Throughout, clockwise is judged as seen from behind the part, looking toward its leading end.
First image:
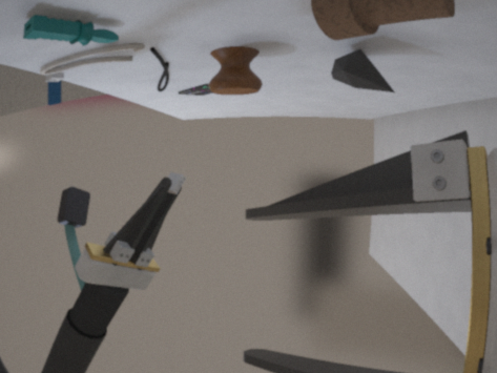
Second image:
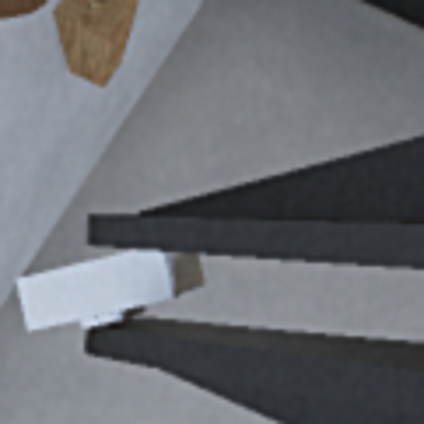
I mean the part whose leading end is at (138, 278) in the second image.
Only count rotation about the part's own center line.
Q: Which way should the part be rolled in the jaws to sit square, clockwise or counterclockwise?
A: Clockwise
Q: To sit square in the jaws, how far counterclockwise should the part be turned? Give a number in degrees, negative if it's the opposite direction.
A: -15
